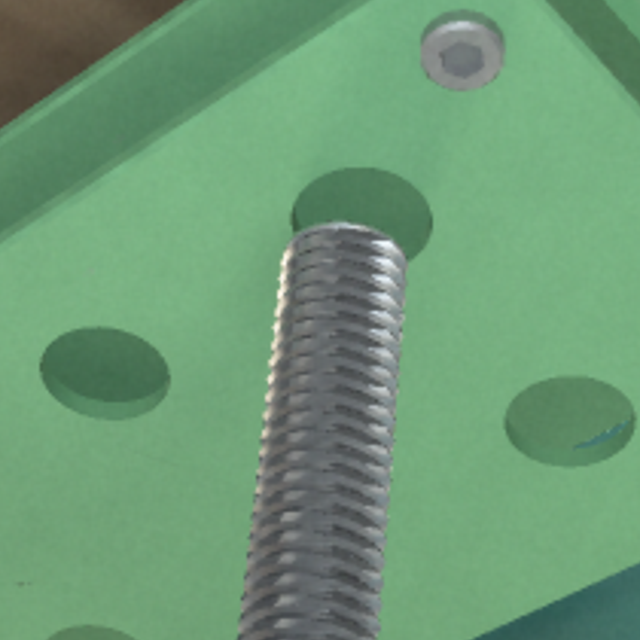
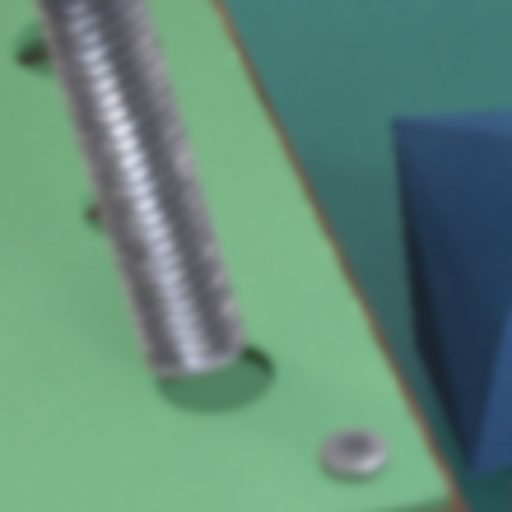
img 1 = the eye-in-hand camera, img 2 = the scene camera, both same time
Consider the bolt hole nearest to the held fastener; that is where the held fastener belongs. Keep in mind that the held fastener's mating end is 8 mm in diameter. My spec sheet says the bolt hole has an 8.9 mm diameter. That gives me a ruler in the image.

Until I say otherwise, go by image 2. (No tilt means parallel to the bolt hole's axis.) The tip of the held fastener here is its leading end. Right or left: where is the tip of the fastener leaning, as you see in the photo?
right
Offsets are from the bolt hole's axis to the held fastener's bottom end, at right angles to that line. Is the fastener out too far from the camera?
Yes
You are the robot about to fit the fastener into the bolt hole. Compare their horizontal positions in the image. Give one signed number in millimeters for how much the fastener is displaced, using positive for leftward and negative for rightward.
+1.1 mm
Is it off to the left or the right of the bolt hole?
left
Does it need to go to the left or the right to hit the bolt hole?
right
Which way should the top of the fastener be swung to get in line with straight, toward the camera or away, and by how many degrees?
Toward the camera, 8°
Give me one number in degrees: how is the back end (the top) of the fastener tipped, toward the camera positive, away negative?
-8°
